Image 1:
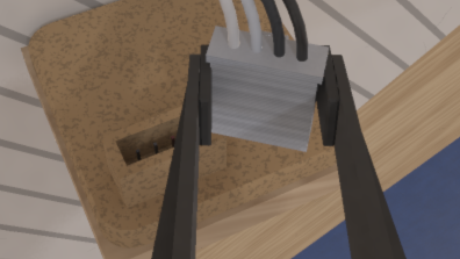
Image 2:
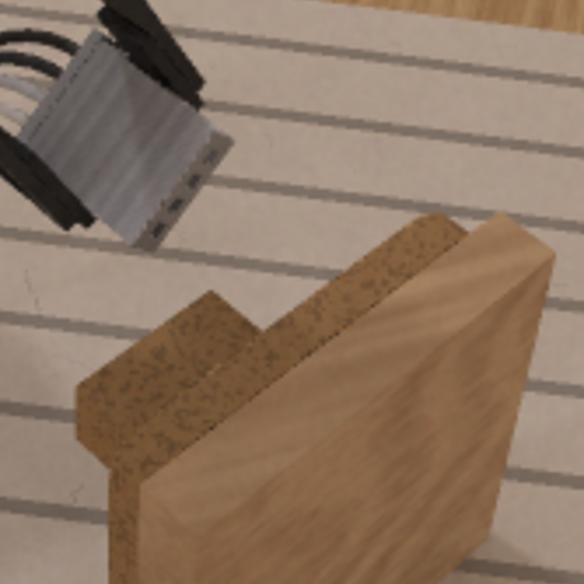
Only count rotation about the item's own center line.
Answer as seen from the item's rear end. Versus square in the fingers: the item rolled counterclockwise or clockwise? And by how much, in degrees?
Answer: 14° clockwise
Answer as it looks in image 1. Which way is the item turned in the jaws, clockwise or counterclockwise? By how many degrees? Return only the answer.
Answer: 14° clockwise
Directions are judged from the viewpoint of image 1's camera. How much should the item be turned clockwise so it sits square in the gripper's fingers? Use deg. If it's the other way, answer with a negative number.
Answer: -14
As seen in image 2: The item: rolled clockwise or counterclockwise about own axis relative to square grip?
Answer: Counterclockwise
